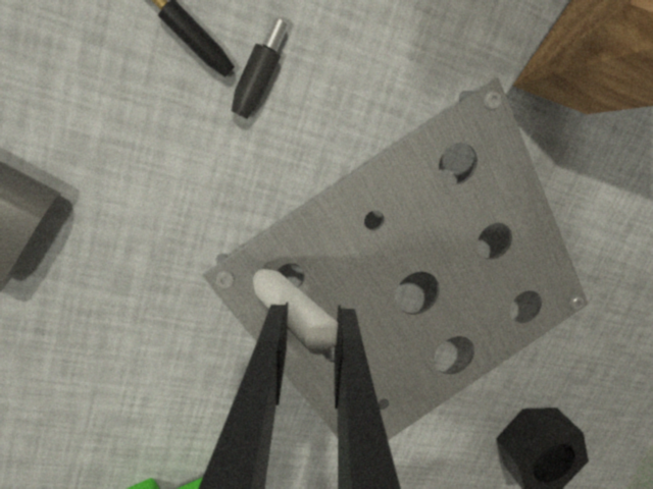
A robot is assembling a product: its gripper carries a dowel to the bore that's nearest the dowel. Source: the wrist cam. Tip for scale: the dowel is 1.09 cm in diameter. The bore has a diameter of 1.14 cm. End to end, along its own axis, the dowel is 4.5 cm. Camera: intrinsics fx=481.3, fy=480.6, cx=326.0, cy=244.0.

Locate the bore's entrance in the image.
(289, 277)

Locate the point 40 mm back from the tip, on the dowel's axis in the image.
(315, 328)

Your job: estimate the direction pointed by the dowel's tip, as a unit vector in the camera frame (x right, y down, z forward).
[-0.48, -0.29, 0.83]

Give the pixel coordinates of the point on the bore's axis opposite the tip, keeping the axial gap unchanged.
(293, 285)

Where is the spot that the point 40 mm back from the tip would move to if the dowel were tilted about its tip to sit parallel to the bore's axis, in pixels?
(280, 336)

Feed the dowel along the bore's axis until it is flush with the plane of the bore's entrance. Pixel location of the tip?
(260, 270)

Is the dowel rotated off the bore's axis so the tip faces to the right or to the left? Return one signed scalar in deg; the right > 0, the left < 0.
-14.2

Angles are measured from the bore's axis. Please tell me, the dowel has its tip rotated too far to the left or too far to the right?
Too far to the left.

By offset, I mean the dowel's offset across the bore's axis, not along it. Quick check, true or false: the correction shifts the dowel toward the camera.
False
